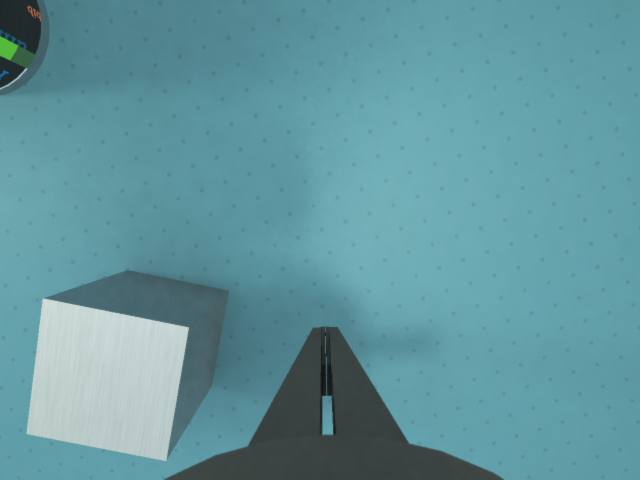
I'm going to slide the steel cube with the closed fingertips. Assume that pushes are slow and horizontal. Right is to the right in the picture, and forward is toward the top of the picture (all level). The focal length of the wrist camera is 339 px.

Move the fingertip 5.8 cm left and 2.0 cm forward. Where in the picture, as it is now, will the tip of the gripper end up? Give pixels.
[203, 297]

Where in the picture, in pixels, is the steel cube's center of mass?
[143, 350]

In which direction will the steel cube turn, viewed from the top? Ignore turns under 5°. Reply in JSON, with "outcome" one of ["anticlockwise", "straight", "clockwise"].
{"outcome": "anticlockwise"}
